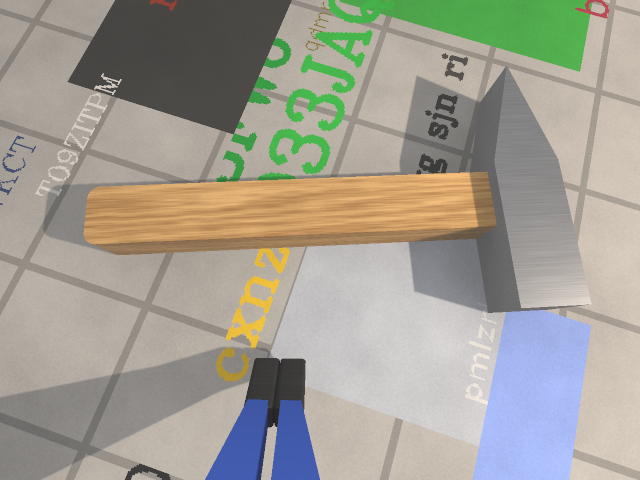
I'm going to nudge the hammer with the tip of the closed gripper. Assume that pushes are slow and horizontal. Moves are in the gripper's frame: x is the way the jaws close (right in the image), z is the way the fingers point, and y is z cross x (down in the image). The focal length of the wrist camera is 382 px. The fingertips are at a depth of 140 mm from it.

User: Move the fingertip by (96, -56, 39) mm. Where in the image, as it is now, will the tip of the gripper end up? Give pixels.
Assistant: (518, 200)

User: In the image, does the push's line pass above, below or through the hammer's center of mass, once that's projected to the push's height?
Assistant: Through it

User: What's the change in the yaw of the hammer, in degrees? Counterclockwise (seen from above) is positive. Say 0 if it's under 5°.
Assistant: 0

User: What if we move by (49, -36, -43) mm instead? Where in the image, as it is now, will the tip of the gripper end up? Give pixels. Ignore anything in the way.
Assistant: (475, 363)
